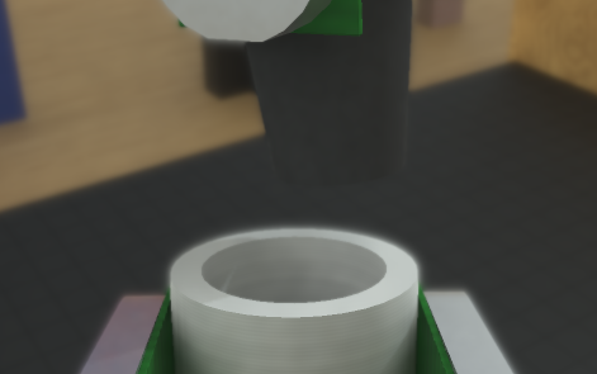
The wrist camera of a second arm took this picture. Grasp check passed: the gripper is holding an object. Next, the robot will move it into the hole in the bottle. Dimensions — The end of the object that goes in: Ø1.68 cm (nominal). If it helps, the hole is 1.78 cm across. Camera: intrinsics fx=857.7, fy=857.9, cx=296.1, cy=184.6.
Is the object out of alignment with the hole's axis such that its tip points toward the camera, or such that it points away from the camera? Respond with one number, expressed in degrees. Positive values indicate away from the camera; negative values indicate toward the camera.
1
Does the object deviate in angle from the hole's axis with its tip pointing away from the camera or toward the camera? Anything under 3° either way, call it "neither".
neither
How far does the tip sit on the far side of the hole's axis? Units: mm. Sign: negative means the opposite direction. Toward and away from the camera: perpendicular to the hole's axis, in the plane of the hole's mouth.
8.1
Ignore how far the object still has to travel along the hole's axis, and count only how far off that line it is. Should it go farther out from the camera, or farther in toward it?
Farther in toward the camera, 8.1 mm.
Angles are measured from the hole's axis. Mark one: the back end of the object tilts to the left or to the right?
left
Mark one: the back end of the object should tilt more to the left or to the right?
right
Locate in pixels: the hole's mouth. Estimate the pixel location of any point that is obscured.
[294, 266]
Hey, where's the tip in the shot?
[339, 166]
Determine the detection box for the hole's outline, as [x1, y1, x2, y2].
[201, 236, 386, 303]
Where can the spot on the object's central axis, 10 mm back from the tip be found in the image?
[331, 70]
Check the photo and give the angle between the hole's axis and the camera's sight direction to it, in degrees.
69
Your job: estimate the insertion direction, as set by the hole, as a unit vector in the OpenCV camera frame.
[0.01, 0.96, 0.26]
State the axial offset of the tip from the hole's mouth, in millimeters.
7.8
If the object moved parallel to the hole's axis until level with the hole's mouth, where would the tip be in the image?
[339, 239]
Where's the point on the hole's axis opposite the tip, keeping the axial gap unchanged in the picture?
[292, 188]
